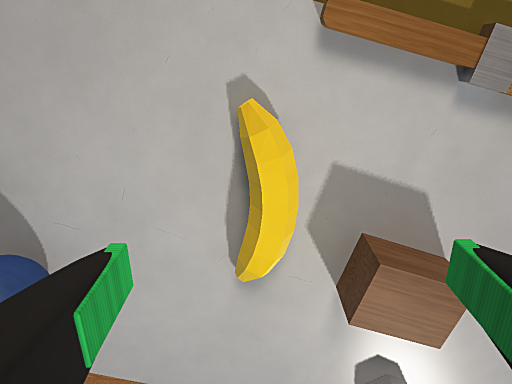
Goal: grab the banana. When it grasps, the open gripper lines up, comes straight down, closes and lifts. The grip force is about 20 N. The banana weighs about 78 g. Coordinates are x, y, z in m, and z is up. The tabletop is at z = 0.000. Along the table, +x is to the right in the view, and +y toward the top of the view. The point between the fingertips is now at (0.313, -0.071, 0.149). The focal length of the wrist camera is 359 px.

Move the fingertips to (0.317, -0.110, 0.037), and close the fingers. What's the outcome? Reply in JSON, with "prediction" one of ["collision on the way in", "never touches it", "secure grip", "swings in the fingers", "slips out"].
{"prediction": "never touches it"}
